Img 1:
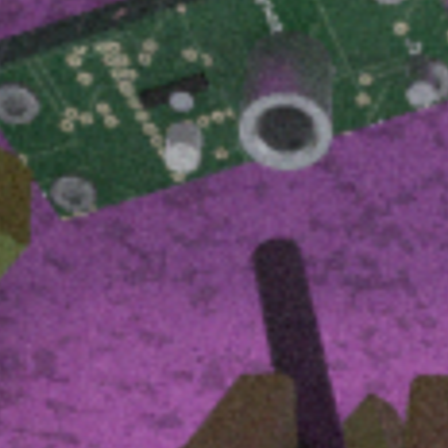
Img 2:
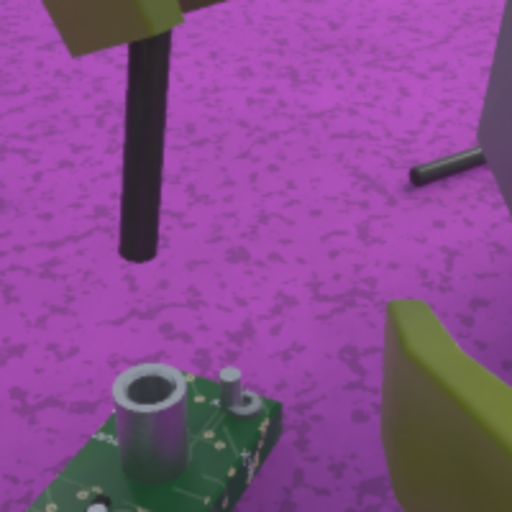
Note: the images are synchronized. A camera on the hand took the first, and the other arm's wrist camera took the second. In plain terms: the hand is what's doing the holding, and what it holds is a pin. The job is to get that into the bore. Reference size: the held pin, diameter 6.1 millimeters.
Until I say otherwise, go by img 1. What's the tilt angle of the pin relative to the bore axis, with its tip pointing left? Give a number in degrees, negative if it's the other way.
10

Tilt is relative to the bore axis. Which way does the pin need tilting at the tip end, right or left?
Right

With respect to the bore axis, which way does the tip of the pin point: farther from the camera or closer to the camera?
farther
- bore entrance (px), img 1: (285, 132)
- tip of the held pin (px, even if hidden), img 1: (276, 254)
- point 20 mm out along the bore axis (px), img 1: (278, 222)
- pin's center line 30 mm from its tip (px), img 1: (311, 427)
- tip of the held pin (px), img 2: (137, 256)
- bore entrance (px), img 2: (149, 386)
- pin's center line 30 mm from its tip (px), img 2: (148, 69)
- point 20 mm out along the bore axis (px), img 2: (141, 290)
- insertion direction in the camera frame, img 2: [0.00, 0.86, 0.52]
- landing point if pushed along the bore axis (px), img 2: (148, 386)
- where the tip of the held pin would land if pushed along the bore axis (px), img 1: (285, 131)

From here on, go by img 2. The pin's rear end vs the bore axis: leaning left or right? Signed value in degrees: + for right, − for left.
7

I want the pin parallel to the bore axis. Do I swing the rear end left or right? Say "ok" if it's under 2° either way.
left
